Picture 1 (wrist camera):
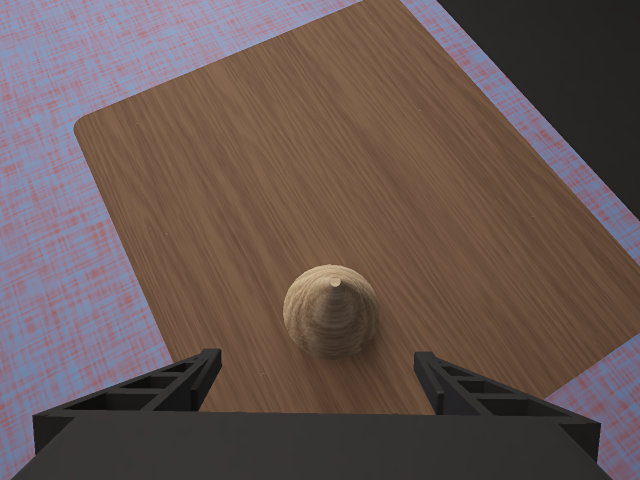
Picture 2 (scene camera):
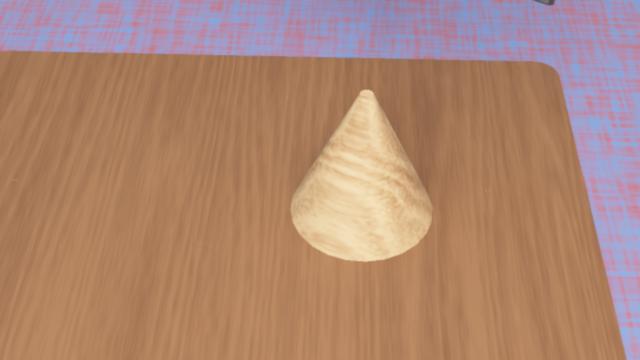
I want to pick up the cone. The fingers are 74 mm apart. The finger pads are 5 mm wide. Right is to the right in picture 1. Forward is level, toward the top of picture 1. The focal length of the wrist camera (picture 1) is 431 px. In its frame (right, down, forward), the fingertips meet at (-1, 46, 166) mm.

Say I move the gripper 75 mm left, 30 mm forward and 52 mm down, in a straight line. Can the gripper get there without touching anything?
Yes.

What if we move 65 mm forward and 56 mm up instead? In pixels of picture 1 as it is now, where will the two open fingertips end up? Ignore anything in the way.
(204, 130) and (432, 134)

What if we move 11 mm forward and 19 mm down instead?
(233, 337) and (402, 340)

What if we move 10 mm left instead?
(195, 358) and (387, 361)
